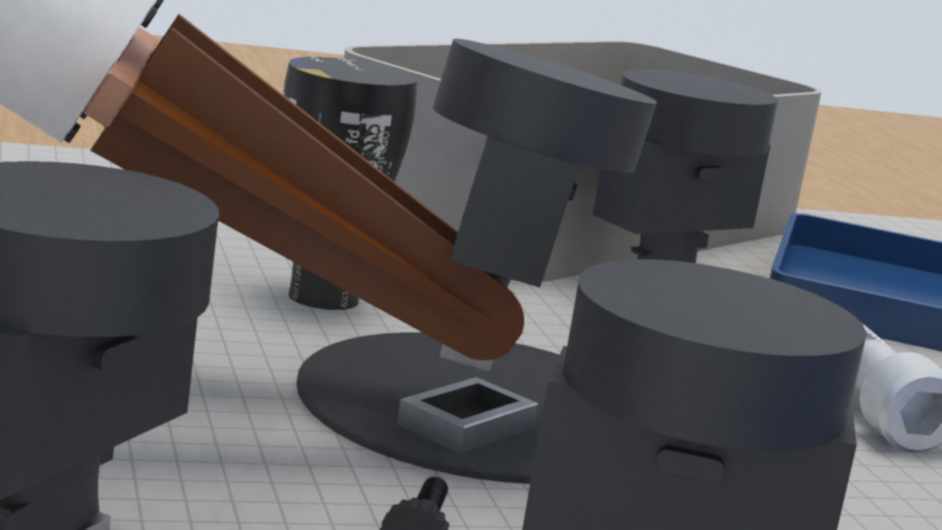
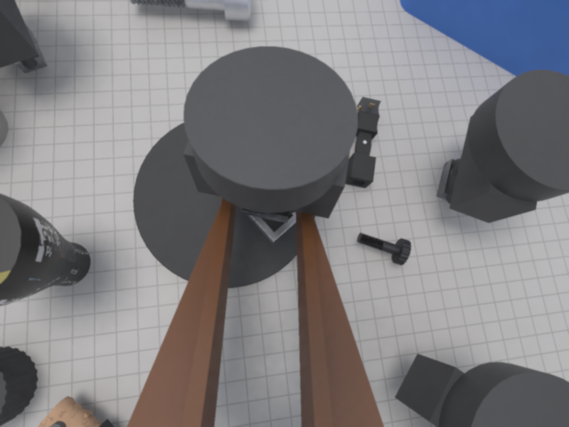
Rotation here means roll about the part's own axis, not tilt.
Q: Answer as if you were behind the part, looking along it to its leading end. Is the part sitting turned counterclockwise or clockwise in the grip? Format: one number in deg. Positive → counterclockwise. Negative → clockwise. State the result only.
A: -10.3
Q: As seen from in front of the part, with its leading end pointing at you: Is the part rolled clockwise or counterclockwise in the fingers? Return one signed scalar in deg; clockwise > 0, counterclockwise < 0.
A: -10.3
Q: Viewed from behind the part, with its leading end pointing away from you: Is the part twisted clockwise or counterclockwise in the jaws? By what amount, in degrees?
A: Clockwise, 10.3 degrees
